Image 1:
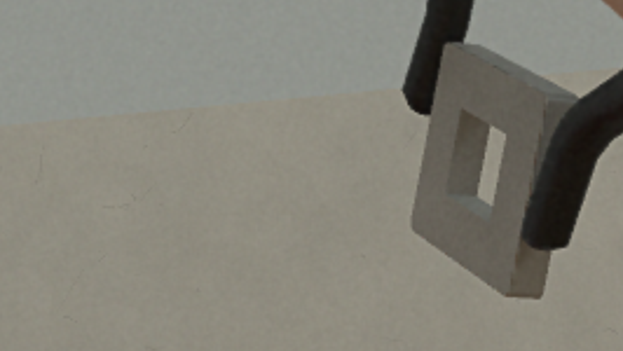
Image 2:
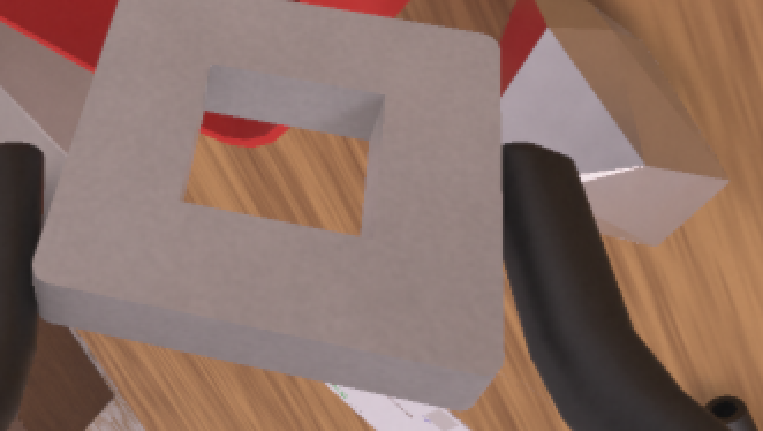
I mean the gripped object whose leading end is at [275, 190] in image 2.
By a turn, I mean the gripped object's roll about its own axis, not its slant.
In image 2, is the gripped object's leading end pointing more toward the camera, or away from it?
Away

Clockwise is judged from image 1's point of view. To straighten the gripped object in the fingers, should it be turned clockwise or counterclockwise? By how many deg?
Clockwise, 13°
